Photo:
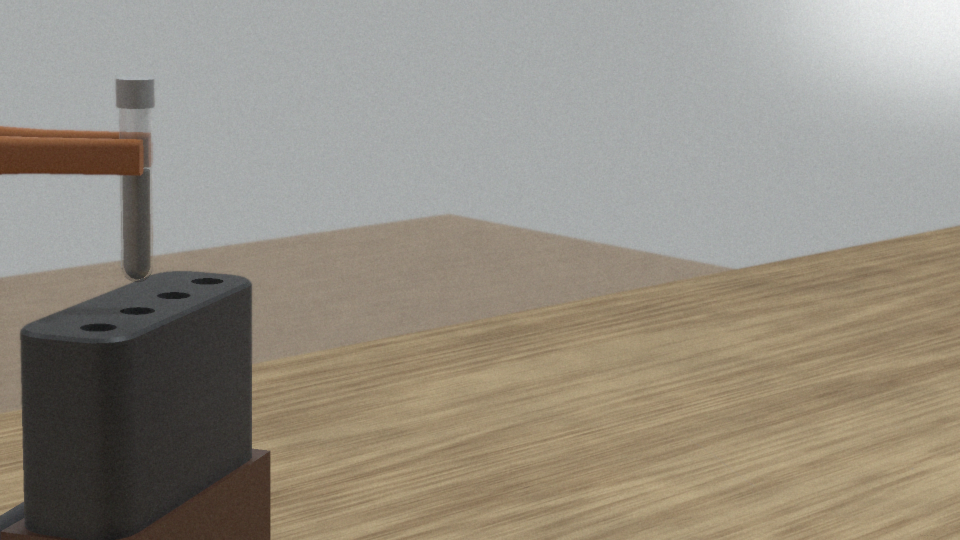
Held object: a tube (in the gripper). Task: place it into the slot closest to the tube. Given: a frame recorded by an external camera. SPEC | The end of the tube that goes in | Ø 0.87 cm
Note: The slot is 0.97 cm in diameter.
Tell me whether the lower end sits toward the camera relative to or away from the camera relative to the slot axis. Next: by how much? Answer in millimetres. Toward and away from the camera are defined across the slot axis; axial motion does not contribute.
0.0 mm
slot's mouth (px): (137, 310)
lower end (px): (137, 281)
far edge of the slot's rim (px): (137, 307)
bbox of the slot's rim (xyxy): [119, 307, 155, 314]
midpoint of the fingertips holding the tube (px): (146, 153)
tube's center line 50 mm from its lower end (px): (135, 100)
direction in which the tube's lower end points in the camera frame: [-0.02, 0.98, 0.19]
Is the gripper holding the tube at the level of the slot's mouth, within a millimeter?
no
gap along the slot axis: 8.2 mm
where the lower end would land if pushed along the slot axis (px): (137, 310)
